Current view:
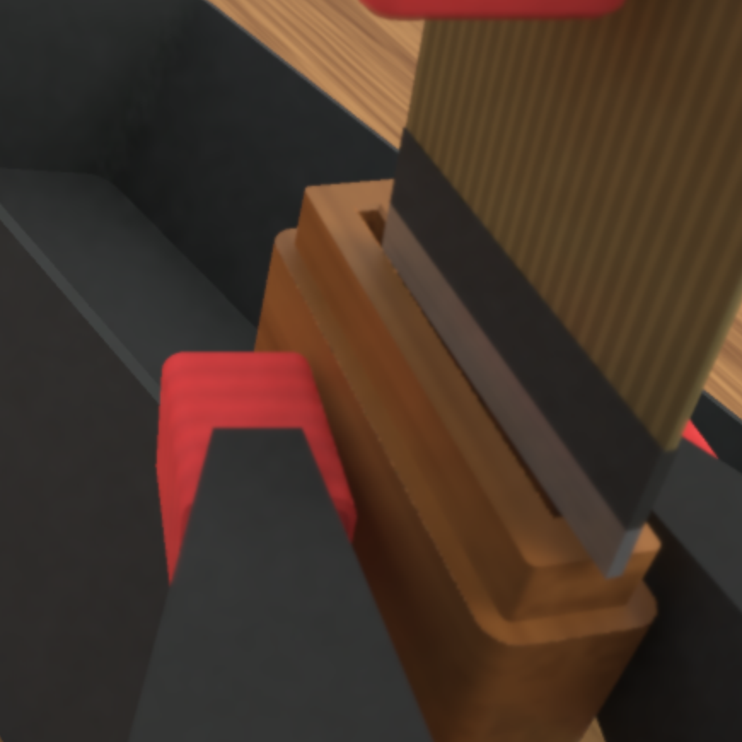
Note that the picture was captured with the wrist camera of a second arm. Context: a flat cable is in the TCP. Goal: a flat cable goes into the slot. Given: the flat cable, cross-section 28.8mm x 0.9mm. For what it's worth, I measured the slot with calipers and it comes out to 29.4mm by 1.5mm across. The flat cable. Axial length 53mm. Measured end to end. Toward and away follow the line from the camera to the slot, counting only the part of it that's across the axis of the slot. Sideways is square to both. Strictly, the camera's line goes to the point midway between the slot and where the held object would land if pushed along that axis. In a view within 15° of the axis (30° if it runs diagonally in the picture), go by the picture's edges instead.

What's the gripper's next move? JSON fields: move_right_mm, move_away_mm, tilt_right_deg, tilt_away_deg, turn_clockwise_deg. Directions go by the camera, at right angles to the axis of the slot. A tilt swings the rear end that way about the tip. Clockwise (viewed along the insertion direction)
{"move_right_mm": -2.7, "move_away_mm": 4.1, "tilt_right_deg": 3, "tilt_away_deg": 3, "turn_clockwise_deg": 2}
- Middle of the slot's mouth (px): (454, 338)
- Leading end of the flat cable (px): (484, 389)
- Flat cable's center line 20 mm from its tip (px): (562, 109)
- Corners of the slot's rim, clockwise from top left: (358, 208), (378, 206), (581, 511), (555, 514)
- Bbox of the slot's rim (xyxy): [358, 206, 581, 514]
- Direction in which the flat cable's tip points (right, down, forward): [0.04, 0.74, 0.67]
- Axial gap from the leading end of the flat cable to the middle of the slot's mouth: 0.2 mm
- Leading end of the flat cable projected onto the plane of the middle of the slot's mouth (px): (483, 391)
